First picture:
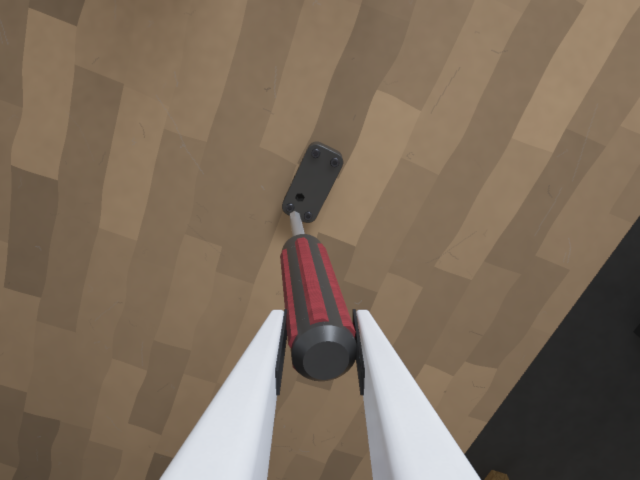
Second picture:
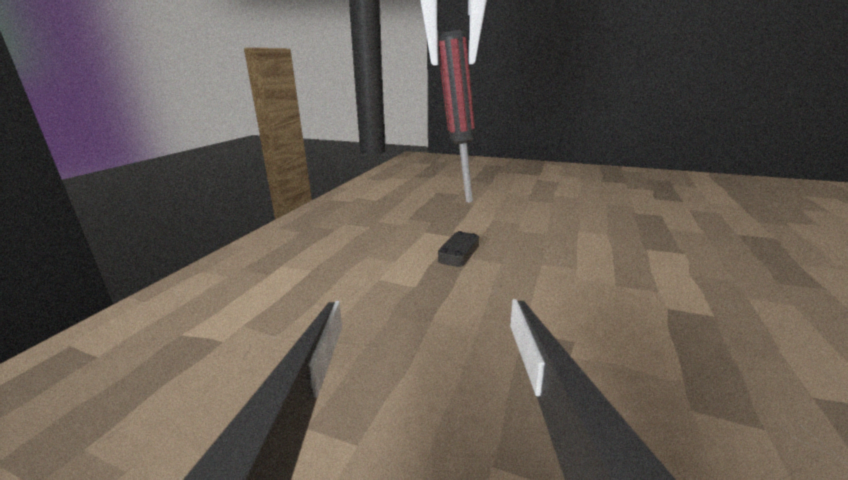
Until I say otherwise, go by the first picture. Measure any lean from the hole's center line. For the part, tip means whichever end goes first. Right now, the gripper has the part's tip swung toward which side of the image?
Left

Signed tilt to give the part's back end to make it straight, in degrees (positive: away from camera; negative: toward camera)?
+3°
